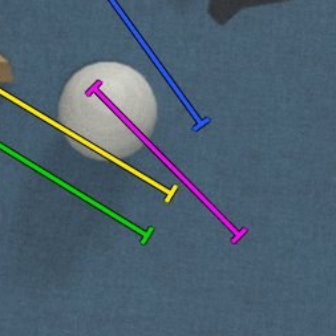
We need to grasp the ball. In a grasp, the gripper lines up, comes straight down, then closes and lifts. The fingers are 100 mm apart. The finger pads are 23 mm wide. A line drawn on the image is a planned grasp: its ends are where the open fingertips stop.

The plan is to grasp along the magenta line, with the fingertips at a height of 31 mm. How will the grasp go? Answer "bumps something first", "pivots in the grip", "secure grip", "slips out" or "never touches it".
bumps something first
